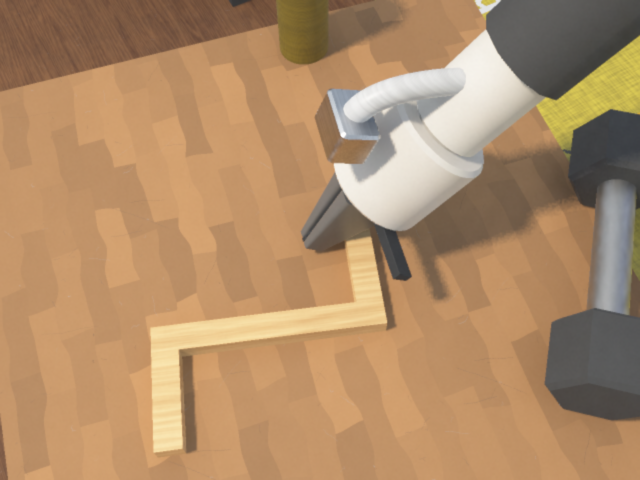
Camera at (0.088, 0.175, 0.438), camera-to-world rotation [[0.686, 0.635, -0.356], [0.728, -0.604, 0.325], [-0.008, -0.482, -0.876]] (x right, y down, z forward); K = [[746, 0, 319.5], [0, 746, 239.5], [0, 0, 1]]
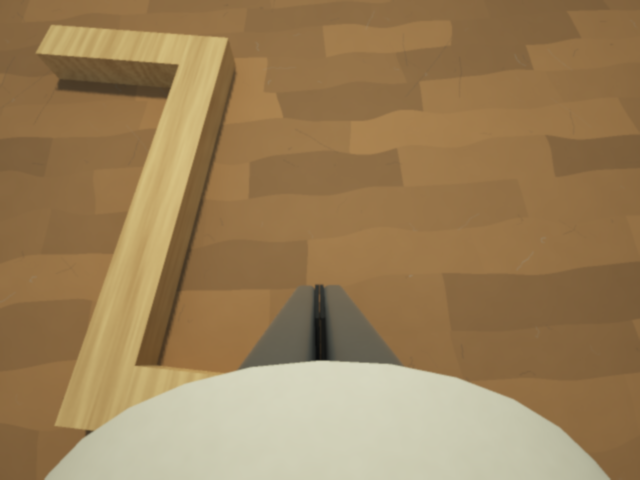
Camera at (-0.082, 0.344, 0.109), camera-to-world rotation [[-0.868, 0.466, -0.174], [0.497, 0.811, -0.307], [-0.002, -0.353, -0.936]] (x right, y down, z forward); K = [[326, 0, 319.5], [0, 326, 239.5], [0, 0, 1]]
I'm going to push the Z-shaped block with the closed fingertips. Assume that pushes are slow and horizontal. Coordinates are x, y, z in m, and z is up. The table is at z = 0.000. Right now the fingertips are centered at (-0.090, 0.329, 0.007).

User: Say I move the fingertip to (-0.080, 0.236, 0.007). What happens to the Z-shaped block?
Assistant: It slides, and turns counterclockwise by about 5° (seen from above).

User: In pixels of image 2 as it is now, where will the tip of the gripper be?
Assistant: (178, 112)

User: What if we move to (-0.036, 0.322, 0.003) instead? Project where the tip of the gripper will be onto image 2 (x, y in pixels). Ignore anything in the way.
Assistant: (150, 376)

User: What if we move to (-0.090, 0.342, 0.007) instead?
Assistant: (340, 342)
